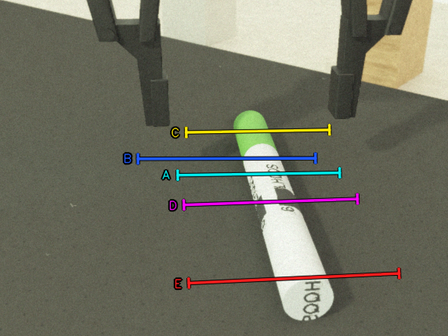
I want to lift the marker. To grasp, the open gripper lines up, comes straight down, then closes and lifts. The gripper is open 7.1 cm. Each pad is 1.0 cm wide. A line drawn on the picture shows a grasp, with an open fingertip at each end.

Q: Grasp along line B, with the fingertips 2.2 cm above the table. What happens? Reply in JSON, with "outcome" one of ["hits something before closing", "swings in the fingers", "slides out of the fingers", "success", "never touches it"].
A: {"outcome": "never touches it"}
